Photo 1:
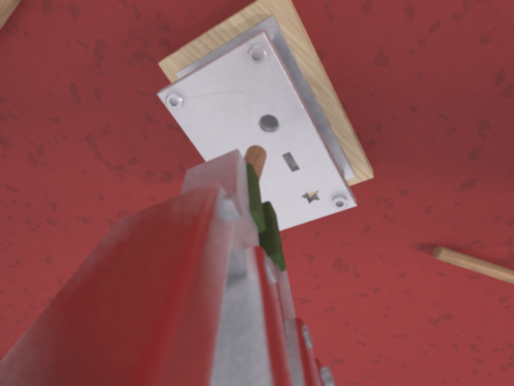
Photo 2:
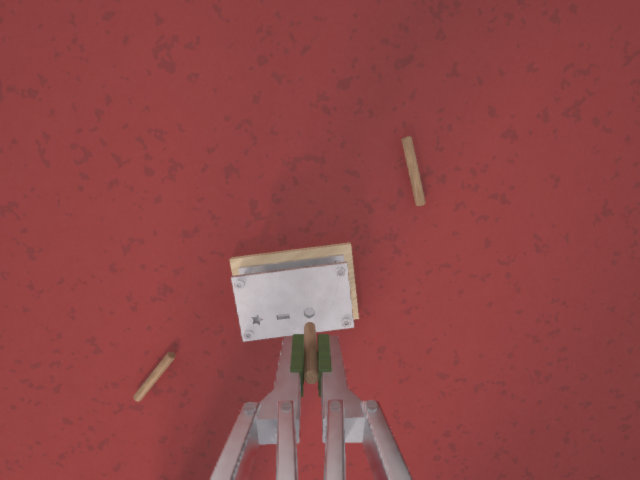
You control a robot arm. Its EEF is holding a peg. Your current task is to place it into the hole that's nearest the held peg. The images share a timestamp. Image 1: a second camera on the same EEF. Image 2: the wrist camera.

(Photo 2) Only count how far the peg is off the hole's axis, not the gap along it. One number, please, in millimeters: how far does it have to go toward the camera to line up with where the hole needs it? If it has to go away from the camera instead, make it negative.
-1 mm
